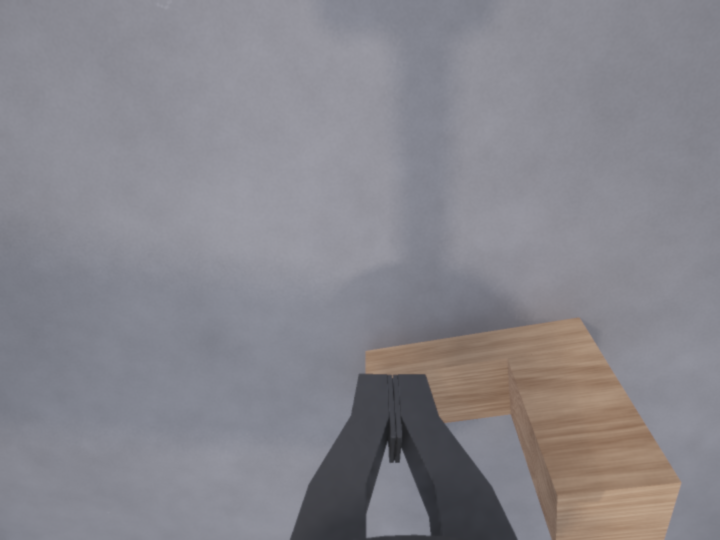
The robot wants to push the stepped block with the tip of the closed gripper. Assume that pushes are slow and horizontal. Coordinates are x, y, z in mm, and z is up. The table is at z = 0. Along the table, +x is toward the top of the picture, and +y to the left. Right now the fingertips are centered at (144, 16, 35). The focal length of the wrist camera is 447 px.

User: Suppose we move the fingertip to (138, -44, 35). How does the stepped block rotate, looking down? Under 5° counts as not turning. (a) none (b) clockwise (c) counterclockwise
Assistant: b

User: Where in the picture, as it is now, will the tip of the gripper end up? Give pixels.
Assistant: (578, 400)

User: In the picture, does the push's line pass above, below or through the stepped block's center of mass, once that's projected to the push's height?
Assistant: Above it
